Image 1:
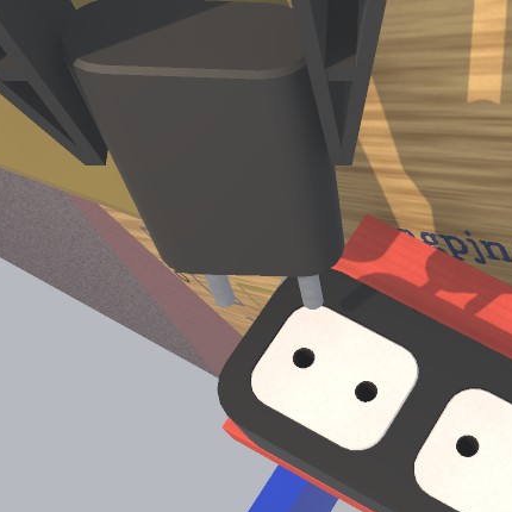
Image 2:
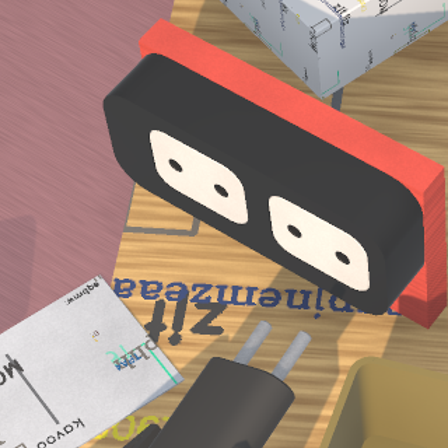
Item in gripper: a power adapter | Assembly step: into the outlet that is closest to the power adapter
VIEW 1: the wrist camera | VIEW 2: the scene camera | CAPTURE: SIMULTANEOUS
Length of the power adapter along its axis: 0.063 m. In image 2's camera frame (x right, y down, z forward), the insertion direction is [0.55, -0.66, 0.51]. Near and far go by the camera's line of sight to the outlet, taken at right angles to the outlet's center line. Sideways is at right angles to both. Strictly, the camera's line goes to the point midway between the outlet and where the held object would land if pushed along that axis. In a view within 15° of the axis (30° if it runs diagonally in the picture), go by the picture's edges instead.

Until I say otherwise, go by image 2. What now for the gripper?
Tilt the power adapter's tail end 5 degrees to the left and 7 degrees toward the viewer, pivoting on its tip. Turn it 29 degrees clockwise, as seen from its tail end. Move the power adapter 9.5 mm to the left and 5.1 mm away from the viewer. Then push it straight in.
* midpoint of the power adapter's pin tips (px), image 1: (269, 301)
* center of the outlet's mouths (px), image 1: (334, 374)
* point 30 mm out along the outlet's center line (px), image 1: (314, 324)
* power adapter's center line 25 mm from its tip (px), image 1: (245, 222)
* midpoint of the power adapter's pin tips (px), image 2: (286, 328)
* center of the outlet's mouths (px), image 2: (318, 244)
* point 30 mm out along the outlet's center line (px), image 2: (262, 310)
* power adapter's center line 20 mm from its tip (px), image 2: (251, 380)
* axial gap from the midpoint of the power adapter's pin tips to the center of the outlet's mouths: 31.7 mm
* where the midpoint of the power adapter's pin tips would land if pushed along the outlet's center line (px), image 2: (345, 258)
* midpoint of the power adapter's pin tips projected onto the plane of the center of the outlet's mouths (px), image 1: (298, 358)
